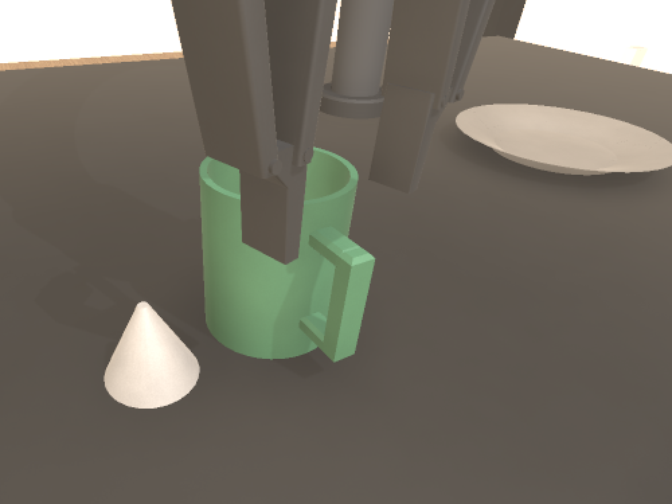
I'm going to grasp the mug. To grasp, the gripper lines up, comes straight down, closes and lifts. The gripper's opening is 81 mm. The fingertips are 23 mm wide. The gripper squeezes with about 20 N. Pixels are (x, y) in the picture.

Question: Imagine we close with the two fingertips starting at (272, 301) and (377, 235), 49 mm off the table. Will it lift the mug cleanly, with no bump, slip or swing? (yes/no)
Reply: yes
